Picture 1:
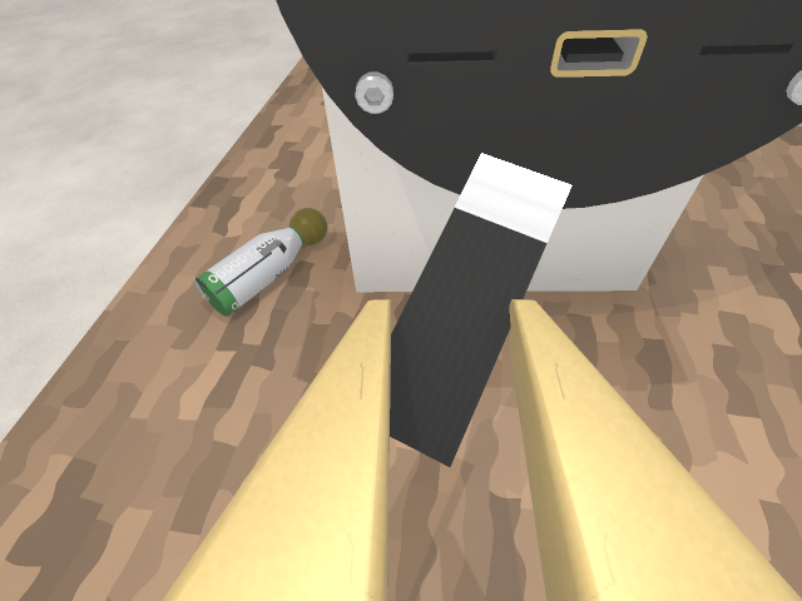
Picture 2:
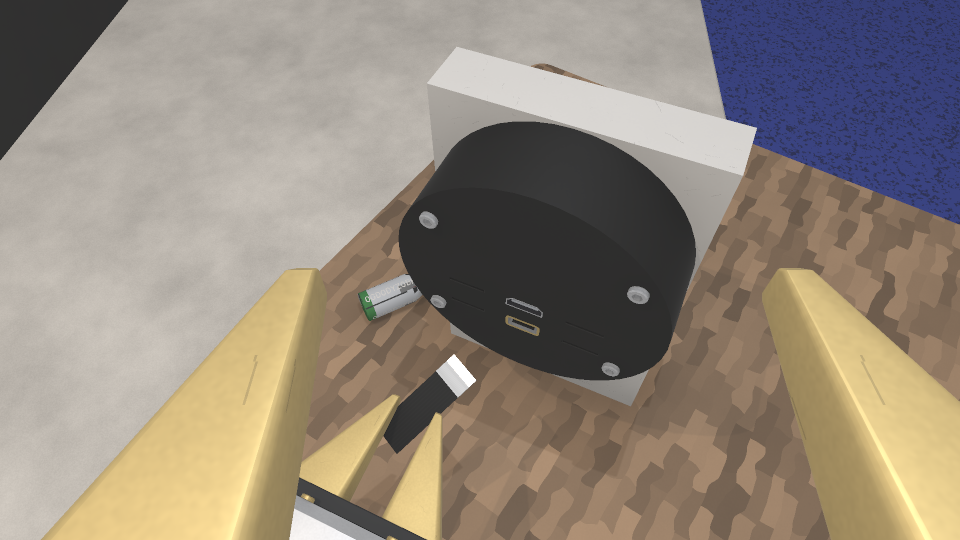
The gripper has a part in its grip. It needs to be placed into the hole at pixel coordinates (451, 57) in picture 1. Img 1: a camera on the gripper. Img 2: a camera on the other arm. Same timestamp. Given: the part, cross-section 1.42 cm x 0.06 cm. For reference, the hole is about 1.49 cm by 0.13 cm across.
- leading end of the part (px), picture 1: x=525, y=169
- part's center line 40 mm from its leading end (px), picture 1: x=409, y=418
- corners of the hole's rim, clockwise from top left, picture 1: x=408, y=54, x=495, y=52, x=494, y=60, x=408, y=62
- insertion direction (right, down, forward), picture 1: [0.02, -0.77, 0.64]
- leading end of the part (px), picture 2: x=465, y=367
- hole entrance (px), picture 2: x=467, y=304
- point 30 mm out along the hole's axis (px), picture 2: x=434, y=362
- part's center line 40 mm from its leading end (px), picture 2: x=392, y=435
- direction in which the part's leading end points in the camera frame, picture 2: [0.74, -0.68, 0.02]
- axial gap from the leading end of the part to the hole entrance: 23.7 mm
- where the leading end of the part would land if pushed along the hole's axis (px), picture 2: x=489, y=321
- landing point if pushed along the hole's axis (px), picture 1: x=504, y=95
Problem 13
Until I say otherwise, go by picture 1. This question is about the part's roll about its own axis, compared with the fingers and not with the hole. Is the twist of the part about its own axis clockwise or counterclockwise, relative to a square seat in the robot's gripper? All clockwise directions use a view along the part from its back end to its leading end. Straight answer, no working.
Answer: counterclockwise
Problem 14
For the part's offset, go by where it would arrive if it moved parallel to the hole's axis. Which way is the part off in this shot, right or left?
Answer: It's off to the right.
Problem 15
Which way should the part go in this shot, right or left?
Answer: It should go left.
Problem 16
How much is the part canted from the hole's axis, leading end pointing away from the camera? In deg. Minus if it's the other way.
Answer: -15.2
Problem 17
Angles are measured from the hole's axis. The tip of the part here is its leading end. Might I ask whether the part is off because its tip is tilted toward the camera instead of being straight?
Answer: Yes
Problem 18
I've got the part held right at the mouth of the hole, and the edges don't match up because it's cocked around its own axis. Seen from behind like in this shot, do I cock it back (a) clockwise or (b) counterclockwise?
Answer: b
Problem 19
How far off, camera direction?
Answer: 9.4 mm too far from the camera.
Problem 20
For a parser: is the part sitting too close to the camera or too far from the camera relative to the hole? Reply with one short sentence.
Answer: It is too far from the camera.
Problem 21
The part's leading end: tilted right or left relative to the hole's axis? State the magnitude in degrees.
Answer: right, 31.6°
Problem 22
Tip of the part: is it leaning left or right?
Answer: Right.
